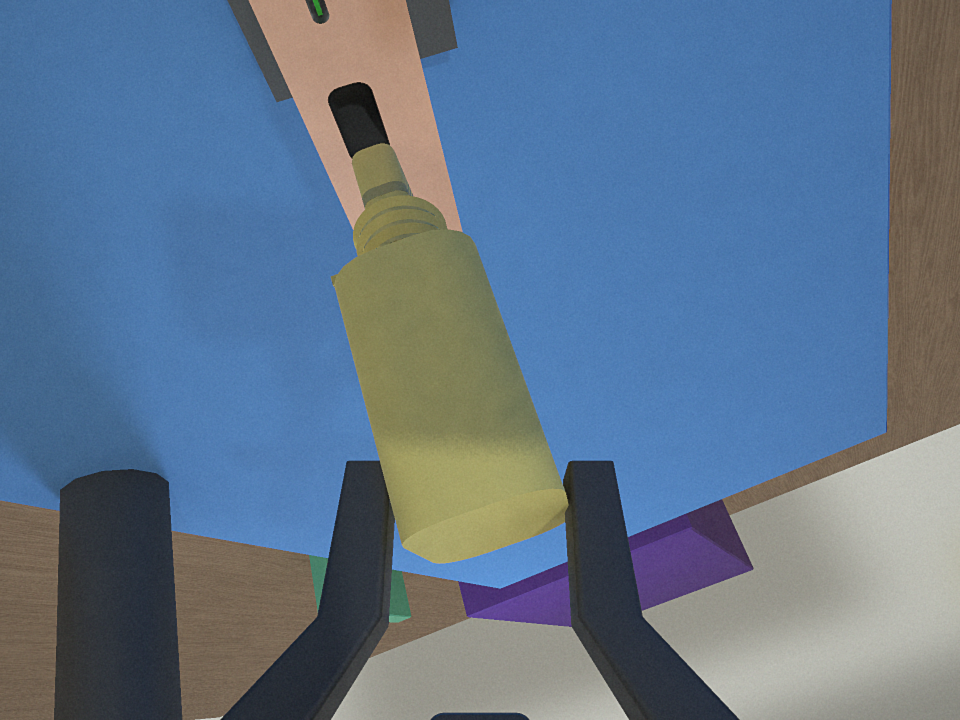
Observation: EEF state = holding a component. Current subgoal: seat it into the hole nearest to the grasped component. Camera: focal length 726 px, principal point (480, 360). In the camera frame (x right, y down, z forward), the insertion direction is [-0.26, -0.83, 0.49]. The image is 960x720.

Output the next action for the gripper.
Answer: Swing the component's back end 6° towards the camera, pivoting on its leading end. Twist it 3° clockwise, as seen from its back end. Shift the component 1 mm left and 2 mm towards the camera. Then push it straight in.
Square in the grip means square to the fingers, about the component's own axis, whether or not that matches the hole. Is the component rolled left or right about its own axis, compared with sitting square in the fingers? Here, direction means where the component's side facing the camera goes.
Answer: Left
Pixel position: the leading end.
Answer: (382, 177)
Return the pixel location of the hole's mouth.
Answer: (360, 124)
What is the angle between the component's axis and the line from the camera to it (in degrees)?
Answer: 51
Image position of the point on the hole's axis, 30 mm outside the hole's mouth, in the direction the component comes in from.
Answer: (392, 244)
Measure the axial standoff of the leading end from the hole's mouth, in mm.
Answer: 13
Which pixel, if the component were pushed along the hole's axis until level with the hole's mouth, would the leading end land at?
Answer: (369, 129)
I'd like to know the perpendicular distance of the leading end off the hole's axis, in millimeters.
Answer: 2
